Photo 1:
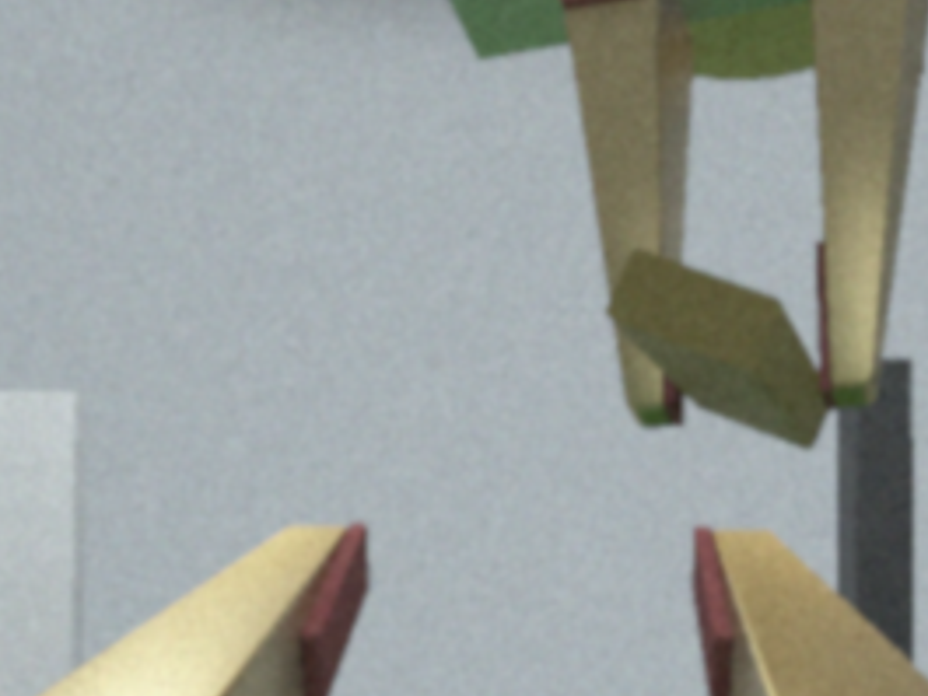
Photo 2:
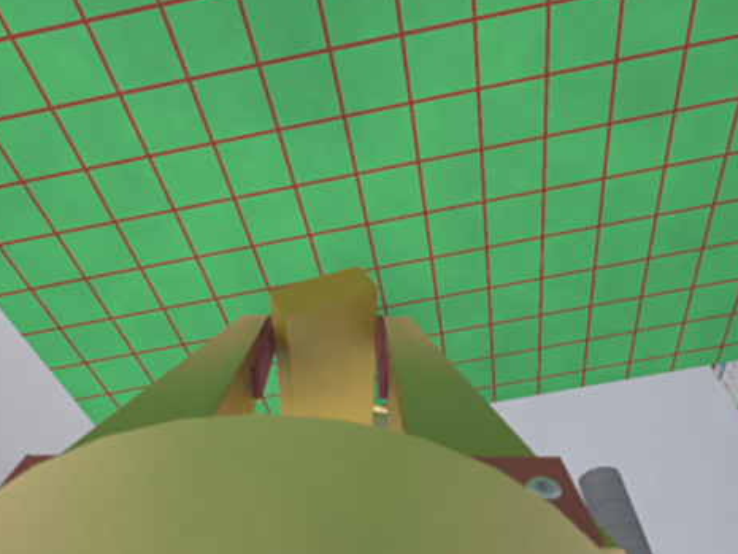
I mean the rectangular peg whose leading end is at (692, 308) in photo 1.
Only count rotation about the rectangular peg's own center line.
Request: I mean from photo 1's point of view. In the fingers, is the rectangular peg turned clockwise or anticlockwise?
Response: clockwise

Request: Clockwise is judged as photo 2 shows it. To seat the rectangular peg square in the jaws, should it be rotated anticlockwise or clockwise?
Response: clockwise

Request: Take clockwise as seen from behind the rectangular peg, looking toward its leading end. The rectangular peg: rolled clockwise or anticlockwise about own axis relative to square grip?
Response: anticlockwise
